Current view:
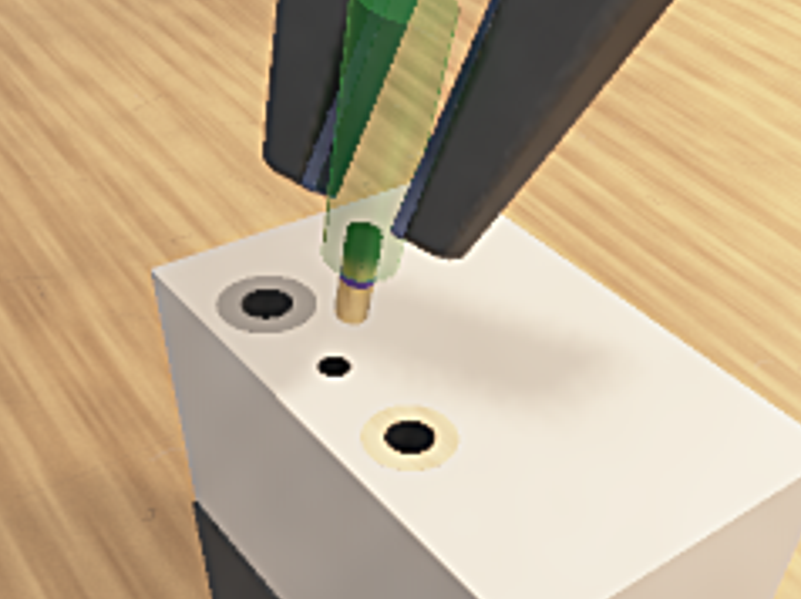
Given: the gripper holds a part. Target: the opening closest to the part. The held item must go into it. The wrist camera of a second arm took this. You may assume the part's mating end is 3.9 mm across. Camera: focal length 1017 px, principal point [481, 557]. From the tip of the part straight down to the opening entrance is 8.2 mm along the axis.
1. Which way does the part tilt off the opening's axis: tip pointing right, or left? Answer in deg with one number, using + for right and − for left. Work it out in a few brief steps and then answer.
Tip at [351, 313]
30 mm back along its center line: [395, 59]
If it were straight, that would be at [343, 37]
The difference has a component of 50.4 px right
At about 11.07 px/mm, that's 50.4 / 11.07 = 4.6 mm
Its upper end leans asin(4.6 / 30) = 9° that way, so its tip points left
Answer: -9
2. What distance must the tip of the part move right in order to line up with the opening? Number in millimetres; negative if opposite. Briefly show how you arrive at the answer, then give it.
Tip at [351, 313], opening at [334, 366]
Gap along the axis ≈ 8.2 mm
Pushed straight in, it lands at [352, 370]
Its miss has a component of 18.2 px right
Scale that way ≈ 8.43 px/mm
Offset = 18.2 / 8.43 = 2.2 mm
Answer: -2.2
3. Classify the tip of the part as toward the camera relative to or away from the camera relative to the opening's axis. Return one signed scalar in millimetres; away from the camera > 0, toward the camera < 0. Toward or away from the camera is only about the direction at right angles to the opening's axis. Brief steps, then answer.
Tip at [351, 313], opening at [334, 366]
Gap along the axis ≈ 8.2 mm
Pushed straight in, it lands at [352, 370]
Its miss has a component of 4.6 px toward the camera
Scale that way ≈ 5.26 px/mm
Offset = 4.6 / 5.26 = 0.9 mm
Answer: -0.9
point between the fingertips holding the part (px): [361, 216]
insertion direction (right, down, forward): [-0.07, 0.66, 0.75]
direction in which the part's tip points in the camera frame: [-0.23, 0.57, 0.78]
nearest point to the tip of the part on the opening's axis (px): [331, 308]
